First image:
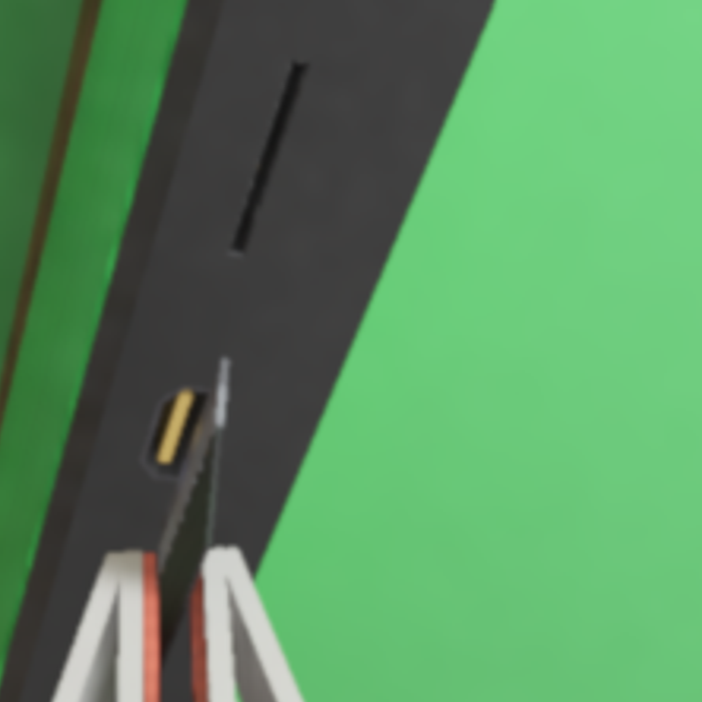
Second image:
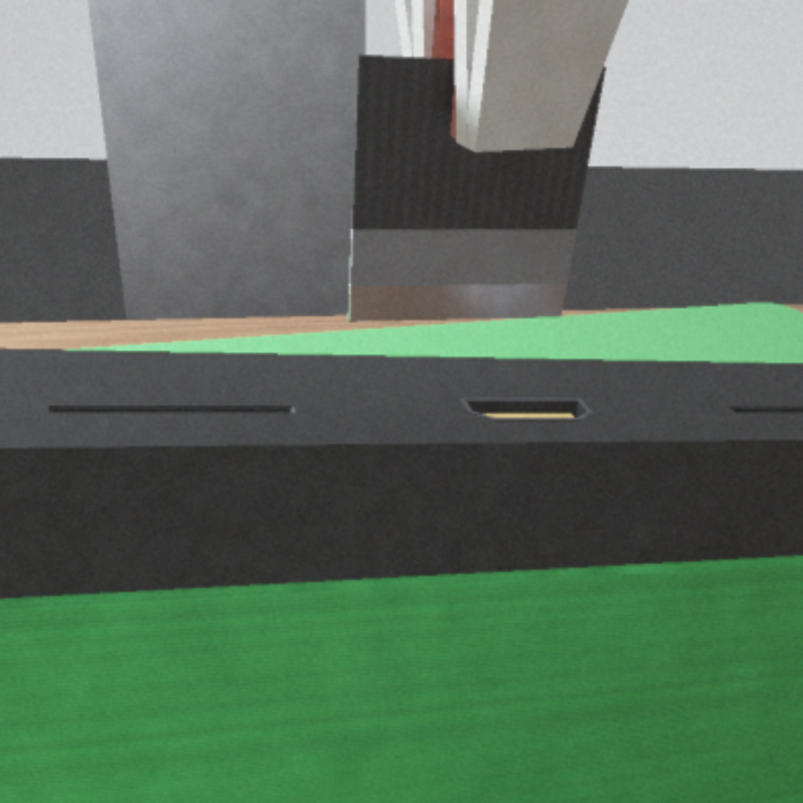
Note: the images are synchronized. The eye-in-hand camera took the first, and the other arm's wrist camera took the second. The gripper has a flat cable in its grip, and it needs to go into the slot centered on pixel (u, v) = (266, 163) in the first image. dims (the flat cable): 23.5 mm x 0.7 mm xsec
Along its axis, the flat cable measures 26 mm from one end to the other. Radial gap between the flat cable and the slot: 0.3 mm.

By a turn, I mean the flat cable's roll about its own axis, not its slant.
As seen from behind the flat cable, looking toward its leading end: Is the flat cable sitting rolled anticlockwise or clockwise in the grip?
clockwise

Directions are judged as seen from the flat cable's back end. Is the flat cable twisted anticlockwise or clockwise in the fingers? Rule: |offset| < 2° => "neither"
clockwise
